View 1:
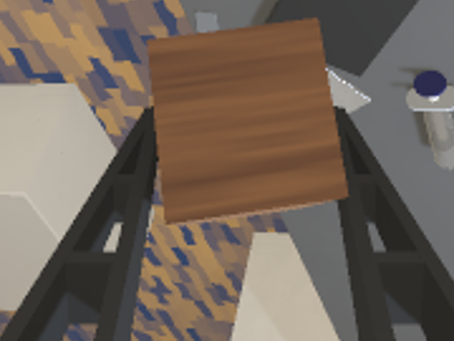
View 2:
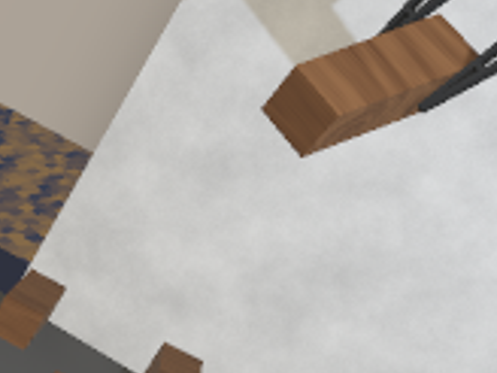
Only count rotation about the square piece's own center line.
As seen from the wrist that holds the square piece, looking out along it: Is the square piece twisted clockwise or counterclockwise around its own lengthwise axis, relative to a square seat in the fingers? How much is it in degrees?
8° counterclockwise

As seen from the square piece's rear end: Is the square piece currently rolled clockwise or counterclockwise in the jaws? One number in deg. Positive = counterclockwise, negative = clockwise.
+8

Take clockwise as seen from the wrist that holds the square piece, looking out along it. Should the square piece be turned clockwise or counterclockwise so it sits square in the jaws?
clockwise

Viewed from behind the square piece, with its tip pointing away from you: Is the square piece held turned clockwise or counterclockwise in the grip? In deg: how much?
8° counterclockwise
